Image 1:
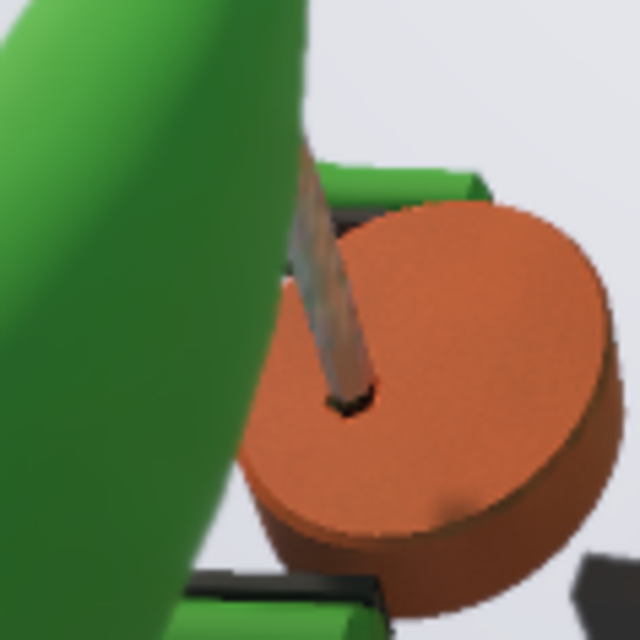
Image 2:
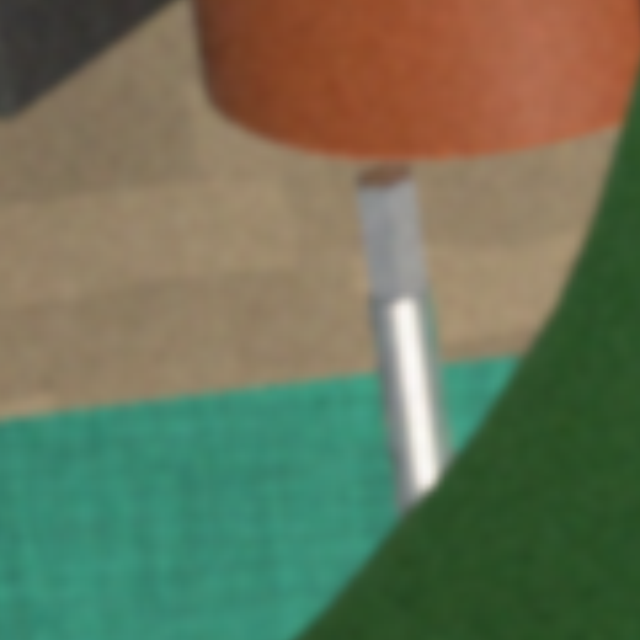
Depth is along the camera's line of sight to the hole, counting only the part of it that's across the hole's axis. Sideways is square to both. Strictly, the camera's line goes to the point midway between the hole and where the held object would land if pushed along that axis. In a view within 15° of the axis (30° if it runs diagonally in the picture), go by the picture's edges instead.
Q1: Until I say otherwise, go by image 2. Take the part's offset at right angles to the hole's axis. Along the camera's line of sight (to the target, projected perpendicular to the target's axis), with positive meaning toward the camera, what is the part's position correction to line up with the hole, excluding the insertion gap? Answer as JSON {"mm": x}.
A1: {"mm": 4}

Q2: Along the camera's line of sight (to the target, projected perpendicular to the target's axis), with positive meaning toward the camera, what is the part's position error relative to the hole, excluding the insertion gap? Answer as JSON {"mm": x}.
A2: {"mm": -4}

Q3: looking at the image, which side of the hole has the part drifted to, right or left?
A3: left
